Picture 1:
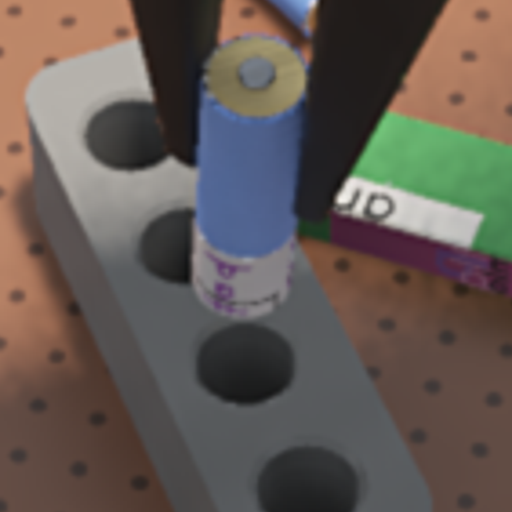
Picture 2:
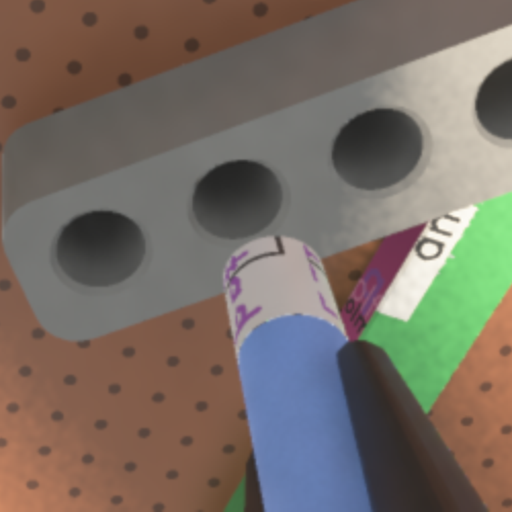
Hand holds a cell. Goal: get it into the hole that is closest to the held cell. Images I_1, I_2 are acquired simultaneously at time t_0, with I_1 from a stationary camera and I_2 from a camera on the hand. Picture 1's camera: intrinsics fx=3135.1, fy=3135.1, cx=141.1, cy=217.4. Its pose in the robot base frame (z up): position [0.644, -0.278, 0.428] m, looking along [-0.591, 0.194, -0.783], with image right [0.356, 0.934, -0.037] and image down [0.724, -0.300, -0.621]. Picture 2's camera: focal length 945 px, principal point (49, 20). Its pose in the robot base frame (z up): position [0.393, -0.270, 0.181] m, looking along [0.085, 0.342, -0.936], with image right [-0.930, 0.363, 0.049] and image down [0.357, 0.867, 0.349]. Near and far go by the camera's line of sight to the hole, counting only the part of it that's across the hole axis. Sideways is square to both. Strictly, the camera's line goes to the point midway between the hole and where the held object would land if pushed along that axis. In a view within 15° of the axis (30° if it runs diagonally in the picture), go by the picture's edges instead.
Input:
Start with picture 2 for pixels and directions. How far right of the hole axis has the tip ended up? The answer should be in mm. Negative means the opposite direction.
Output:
0.2
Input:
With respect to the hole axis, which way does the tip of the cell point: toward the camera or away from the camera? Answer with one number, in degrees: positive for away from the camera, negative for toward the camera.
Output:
0
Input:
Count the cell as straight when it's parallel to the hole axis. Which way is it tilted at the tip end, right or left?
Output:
right
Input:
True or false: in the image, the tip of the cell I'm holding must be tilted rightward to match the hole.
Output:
False
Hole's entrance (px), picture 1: (245, 359)
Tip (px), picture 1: (241, 277)
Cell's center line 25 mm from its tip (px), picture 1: (248, 181)
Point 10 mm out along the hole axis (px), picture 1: (245, 319)
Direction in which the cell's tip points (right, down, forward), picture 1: [-0.01, 0.54, 0.84]
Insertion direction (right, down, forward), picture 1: [0.04, 0.62, 0.78]
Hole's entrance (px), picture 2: (239, 203)
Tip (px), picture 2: (272, 275)
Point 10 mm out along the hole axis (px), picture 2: (254, 238)
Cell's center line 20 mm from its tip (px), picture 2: (299, 378)
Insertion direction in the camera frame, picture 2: [-0.05, -0.35, 0.94]
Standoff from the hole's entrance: 20.1 mm
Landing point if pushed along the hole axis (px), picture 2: (239, 201)
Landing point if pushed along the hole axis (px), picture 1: (243, 359)
